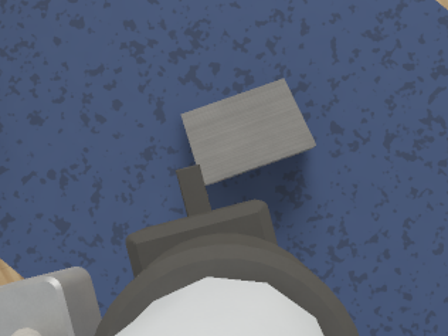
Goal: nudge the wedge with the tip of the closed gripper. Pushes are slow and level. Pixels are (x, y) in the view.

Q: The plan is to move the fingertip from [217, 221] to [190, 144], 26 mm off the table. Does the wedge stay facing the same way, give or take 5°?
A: No
